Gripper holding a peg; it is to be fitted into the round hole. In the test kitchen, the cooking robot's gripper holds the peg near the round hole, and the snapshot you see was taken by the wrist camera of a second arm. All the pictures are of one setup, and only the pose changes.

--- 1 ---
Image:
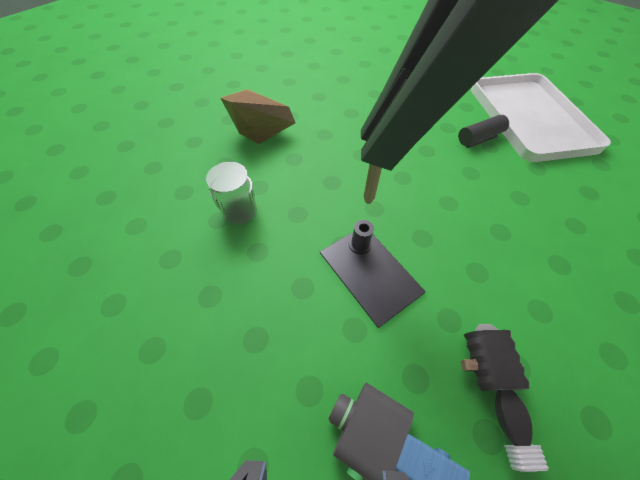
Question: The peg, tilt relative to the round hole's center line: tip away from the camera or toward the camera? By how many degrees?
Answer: Toward, 5°

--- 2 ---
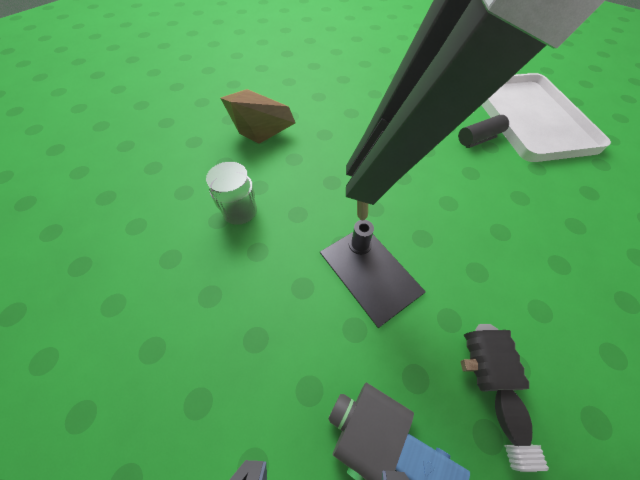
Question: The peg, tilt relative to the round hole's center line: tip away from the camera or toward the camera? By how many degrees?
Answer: Away, 7°
